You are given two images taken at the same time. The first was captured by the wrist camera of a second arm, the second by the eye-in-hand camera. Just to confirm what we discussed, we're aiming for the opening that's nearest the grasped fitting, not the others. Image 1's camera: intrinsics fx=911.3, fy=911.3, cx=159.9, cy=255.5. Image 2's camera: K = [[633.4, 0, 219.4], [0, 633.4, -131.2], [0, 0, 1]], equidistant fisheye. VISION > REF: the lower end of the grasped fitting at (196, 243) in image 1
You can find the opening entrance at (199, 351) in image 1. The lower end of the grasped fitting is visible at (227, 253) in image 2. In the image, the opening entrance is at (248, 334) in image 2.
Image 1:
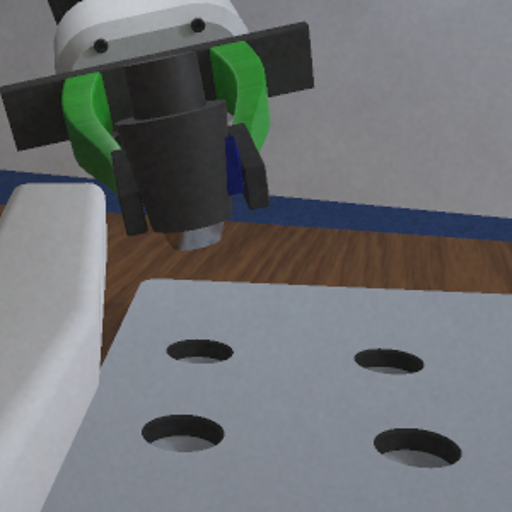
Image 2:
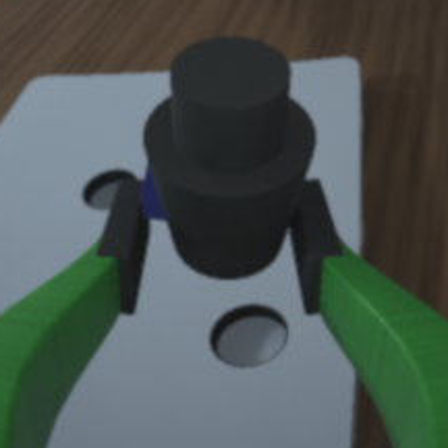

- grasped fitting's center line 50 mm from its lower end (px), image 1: (160, 64)
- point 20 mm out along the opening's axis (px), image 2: (232, 293)
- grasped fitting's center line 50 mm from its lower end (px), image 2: (230, 77)
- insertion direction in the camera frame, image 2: [0.21, 0.94, 0.28]
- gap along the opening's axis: 33.0 mm
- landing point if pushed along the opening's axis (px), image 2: (255, 328)
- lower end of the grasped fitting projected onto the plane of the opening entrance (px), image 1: (194, 353)
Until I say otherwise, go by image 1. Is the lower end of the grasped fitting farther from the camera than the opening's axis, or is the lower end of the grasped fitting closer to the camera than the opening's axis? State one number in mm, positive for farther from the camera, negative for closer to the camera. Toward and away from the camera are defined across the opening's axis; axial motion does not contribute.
-2.0
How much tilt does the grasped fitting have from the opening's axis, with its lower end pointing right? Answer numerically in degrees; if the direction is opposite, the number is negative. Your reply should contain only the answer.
12
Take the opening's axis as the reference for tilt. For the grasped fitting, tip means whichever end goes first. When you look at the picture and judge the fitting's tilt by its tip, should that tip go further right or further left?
The tip should go further left.
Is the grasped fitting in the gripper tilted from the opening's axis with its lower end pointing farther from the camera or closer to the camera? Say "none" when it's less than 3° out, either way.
none
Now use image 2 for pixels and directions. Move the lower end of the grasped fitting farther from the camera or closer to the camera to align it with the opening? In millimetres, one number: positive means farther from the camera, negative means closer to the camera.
-1.3
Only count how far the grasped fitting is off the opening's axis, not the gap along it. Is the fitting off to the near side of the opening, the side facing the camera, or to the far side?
far
